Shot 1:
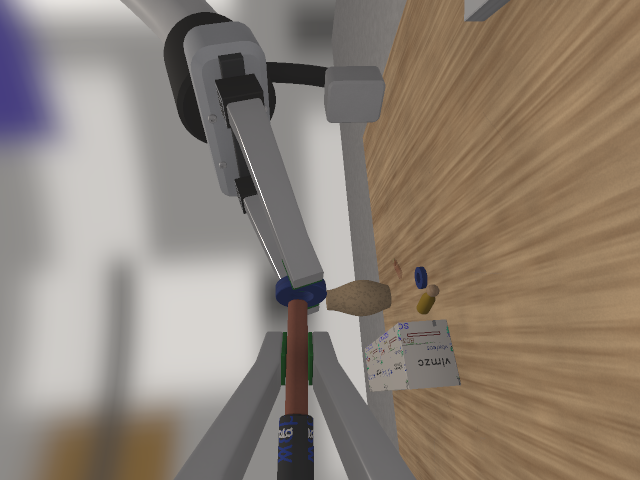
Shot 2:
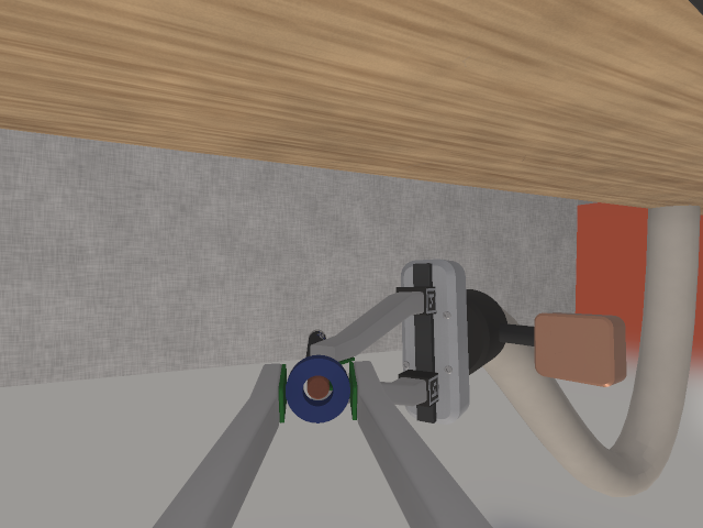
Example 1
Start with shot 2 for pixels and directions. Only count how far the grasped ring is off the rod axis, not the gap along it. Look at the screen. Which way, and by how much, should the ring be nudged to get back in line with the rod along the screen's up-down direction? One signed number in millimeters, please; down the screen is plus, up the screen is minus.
+1 mm
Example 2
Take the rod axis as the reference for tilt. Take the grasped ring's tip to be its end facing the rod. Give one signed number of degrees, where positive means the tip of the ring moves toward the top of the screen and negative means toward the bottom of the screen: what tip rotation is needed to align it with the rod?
-3.8
